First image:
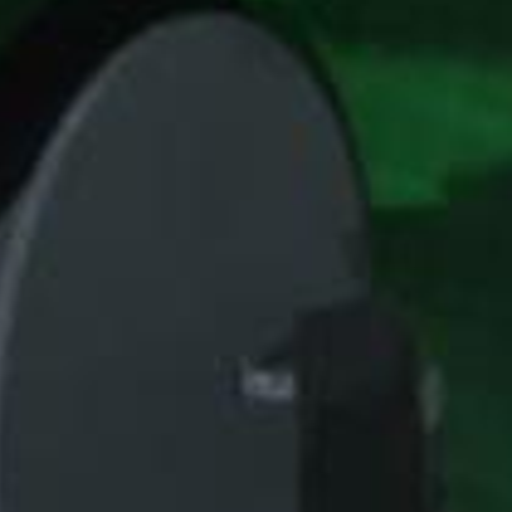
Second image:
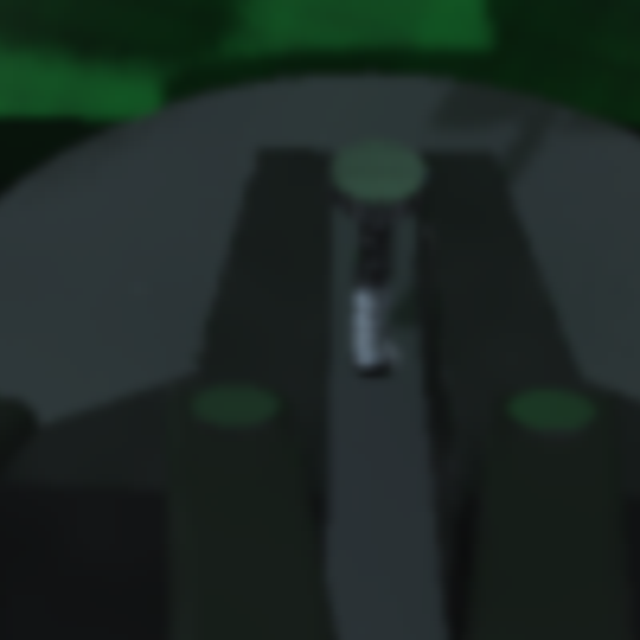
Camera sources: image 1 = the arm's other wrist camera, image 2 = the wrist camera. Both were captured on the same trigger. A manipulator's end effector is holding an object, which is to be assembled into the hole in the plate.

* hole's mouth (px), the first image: [242, 380]
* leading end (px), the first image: [252, 384]
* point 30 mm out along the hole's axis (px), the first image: [504, 402]
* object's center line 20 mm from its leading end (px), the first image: [426, 397]
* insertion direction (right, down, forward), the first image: [-0.89, 0.01, 0.45]
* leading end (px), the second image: [370, 354]
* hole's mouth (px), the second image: [375, 359]
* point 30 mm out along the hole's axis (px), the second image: [385, 89]
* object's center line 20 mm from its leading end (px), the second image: [378, 176]
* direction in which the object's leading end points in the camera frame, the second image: [0.01, 0.79, 0.61]
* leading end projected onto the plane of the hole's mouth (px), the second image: [370, 367]
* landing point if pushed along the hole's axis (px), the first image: [238, 383]

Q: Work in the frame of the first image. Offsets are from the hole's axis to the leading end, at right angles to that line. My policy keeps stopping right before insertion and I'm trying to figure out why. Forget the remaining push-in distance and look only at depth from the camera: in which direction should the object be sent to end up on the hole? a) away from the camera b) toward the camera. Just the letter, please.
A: a

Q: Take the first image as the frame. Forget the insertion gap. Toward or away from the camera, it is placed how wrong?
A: Too much toward the camera
